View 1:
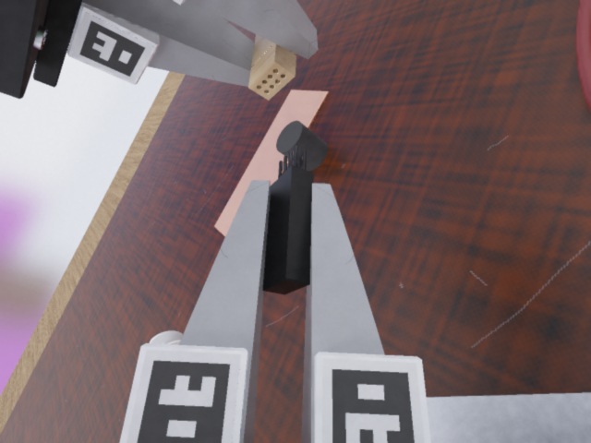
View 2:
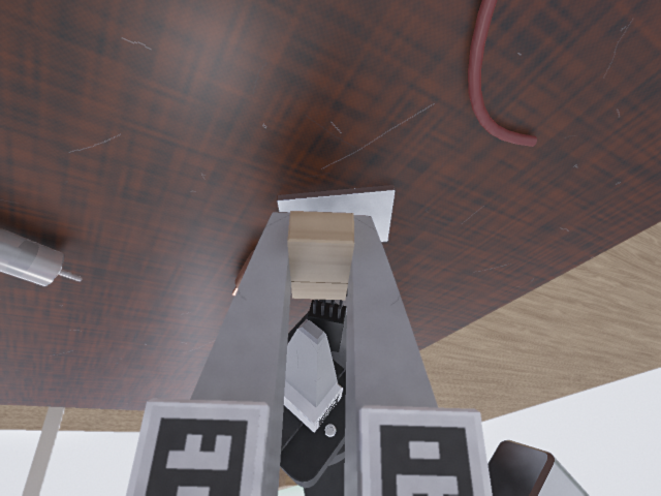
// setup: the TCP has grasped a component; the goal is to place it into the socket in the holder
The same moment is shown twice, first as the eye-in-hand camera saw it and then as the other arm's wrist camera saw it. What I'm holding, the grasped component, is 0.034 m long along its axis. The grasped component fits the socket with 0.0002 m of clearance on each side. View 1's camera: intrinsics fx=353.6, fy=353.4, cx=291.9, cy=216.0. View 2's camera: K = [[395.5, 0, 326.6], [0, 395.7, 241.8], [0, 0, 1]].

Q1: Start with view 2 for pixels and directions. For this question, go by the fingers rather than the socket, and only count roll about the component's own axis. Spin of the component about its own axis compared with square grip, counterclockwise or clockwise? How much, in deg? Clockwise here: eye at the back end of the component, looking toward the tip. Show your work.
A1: Across its tip, its midline runs from [314, 298] to [341, 304]
Square in the fingers, that would run from [317, 293] to [339, 309]
So it's rolled about 28° clockwise
Final answer: Clockwise, 28°
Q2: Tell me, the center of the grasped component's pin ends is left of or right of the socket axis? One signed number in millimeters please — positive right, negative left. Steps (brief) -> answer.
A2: Tip at [327, 301], socket at [319, 285]
Gap along the axis ≈ 23.3 mm
Pushed straight in, it lands at [331, 260]
Its miss has a component of 10.4 px right
Scale that way ≈ 4.12 px/mm
Offset = 10.4 / 4.12 = 2.5 mm
Final answer: 2.5
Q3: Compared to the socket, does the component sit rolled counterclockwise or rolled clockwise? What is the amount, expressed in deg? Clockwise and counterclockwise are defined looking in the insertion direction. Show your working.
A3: Across its tip, its midline runs from [314, 298] to [341, 304]
Matched to the socket, that would run from [313, 301] to [342, 301]
So it's rolled about 10° counterclockwise
Final answer: Counterclockwise, 10°
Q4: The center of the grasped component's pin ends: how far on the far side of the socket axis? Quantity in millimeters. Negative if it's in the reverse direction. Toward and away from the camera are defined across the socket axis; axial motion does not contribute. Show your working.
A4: View 2: tip at [327, 301], socket at [319, 285]
View 1: tip at [292, 156], socket at [271, 82]
Let g be the gap along the axis, d the offset away from view 2's camera, and s the offset to the right in view 2
s ≈ 2.5 mm
In view 2 it looks 4.6 mm out along the axis: 0.46 g - 0.89 d + 0.03 s = 4.6
In view 1 it looks 16.9 mm out along the axis: 0.69 g + 0.37 d - 0.63 s = 16.9
Solving: g = 23.1 mm, d = 6.9 mm
Final answer: 6.9
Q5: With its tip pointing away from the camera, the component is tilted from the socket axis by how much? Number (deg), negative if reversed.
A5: 0
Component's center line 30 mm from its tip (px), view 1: [286, 267]
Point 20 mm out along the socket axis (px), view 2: [318, 318]
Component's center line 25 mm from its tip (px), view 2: [325, 332]
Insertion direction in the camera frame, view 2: [0.03, -0.56, -0.83]
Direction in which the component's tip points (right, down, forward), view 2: [0.03, -0.56, -0.83]
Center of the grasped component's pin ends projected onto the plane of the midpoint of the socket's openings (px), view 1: [296, 89]
